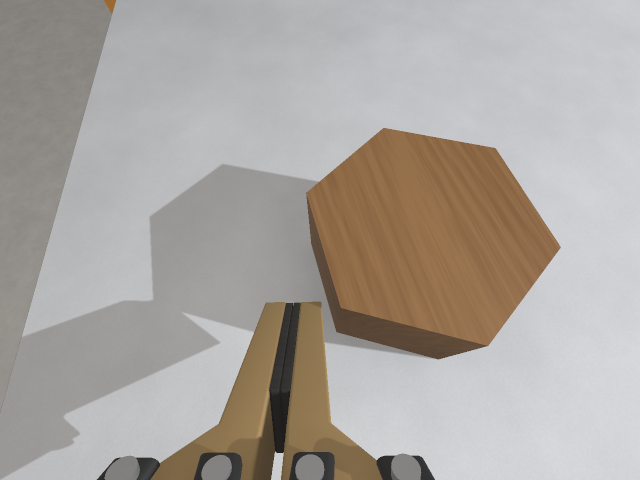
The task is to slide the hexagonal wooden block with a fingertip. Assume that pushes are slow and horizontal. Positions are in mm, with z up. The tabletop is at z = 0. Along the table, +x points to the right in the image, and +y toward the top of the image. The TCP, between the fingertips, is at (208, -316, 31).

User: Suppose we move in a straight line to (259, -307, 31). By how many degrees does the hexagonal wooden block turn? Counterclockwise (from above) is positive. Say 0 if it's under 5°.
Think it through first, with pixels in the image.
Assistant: The push goes from (294, 327) to (444, 298).
In the image, it goes mostly right.
The center of mass is at (411, 245). Projected to the push's height, it's at (417, 235).
The push's line passes below the center of mass.
Pushing right, below the center of mass, turns it counterclockwise.
Answer: 36
